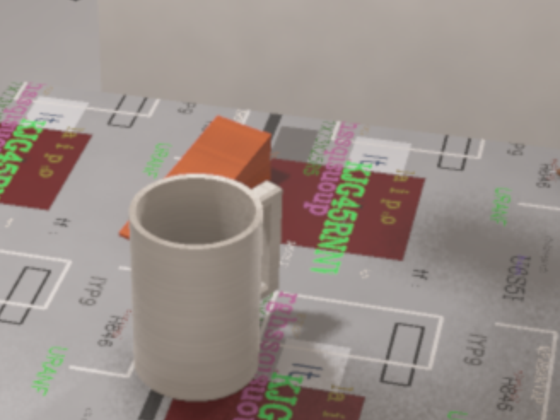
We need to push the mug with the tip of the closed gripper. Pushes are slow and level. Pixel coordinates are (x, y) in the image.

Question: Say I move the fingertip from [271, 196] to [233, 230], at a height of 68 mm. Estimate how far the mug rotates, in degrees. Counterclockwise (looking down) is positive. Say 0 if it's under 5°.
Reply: 0
